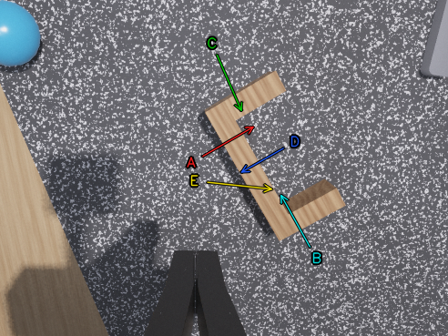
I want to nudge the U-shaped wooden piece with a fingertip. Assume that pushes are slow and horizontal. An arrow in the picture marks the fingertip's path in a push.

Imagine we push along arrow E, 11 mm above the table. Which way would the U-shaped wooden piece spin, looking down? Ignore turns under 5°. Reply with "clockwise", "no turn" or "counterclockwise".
counterclockwise
